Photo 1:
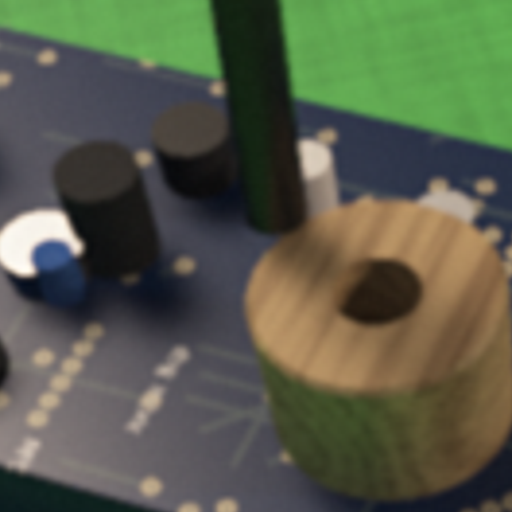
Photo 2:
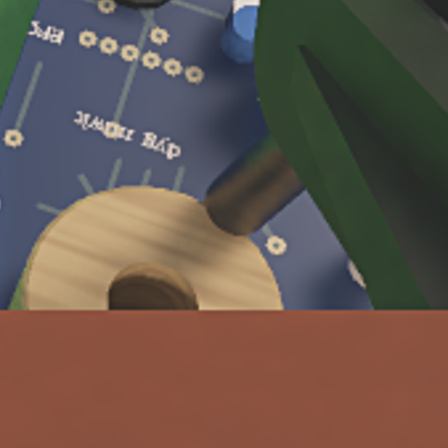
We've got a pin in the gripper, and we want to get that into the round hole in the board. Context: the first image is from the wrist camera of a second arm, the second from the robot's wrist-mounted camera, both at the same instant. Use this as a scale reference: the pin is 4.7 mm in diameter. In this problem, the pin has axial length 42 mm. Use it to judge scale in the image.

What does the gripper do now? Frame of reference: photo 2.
Tilt the pin's rear end 6° to the left and 2° toward the top of the picture, pivoting on its lower end. Shift the pin 7 mm to the left and 7 mm toward the bottom of the picture. Then push it straight in.
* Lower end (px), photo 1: [276, 215]
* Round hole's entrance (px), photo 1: [377, 291]
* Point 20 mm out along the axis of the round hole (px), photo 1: [340, 54]
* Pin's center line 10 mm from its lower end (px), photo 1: [258, 92]
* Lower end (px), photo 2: [235, 205]
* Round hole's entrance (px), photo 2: [152, 305]
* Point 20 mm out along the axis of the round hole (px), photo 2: [214, 209]
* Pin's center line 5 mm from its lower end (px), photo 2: [260, 183]
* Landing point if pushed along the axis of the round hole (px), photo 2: [232, 210]
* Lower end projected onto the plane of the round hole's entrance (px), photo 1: [279, 227]
